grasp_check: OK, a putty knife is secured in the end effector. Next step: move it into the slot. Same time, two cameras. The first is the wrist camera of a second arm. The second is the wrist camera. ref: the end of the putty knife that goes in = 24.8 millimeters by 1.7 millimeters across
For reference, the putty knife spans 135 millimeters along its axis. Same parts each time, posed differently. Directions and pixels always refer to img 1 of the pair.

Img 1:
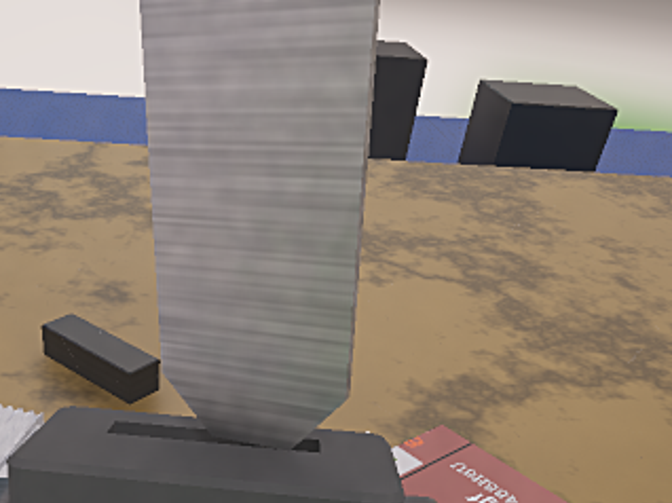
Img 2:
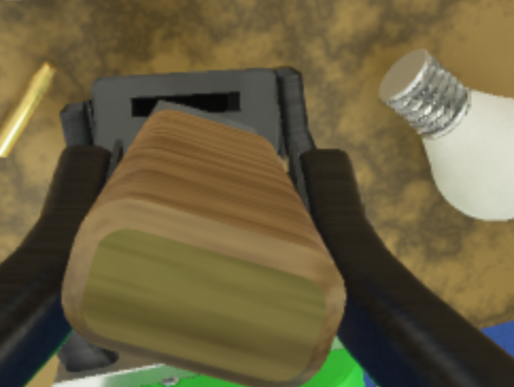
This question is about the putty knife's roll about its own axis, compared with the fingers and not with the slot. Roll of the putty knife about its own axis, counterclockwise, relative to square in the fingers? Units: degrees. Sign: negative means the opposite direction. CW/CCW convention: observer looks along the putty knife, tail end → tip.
-16
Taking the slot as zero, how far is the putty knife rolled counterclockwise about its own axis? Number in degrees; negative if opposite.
-20
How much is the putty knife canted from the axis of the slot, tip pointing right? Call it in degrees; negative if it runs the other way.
4
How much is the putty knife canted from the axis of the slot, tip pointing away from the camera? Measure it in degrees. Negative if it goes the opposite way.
6
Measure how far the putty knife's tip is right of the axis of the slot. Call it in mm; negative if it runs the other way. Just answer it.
4.9
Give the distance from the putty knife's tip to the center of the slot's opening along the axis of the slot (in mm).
0.6 mm

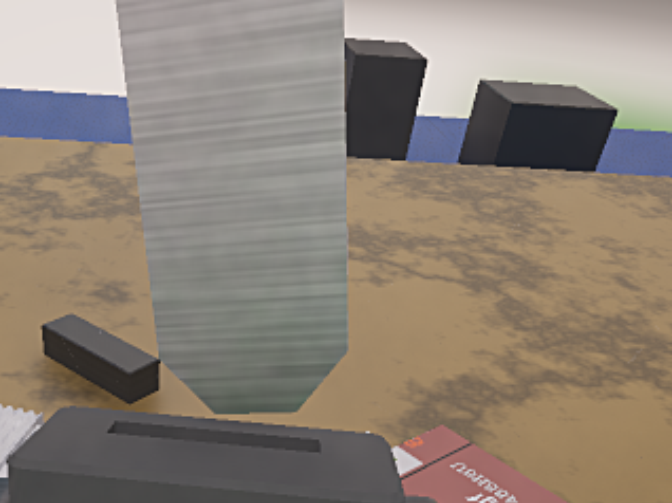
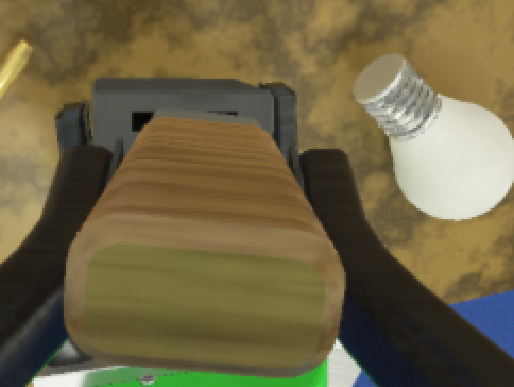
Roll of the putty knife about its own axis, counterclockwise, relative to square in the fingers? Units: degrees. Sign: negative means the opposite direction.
-5
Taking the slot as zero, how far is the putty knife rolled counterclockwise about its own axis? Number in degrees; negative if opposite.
-5
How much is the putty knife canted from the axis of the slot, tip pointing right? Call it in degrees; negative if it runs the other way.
8
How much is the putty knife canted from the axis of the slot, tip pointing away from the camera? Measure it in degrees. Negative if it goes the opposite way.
0
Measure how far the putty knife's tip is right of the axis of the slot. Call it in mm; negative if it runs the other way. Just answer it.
5.4
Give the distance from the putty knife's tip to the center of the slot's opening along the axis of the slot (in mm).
3.1 mm

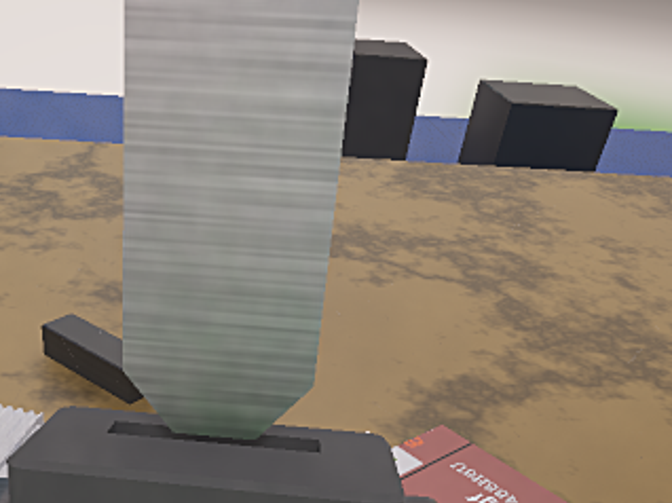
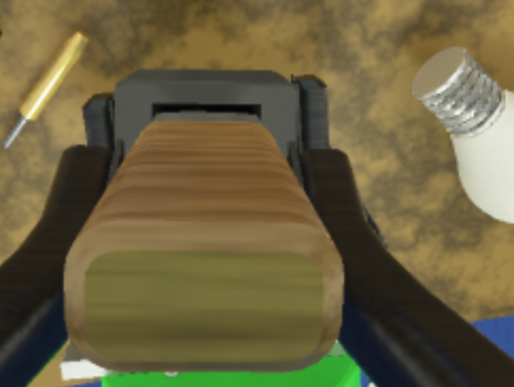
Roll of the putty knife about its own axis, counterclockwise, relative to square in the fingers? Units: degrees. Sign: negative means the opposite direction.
0
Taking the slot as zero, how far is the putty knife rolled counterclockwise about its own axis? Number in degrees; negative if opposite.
0
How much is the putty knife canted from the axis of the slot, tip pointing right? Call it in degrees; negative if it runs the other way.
0
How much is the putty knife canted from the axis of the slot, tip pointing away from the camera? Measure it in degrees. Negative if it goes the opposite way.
0
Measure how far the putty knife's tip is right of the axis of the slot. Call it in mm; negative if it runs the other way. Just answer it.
0.0
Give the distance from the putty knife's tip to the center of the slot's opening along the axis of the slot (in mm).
0.2 mm
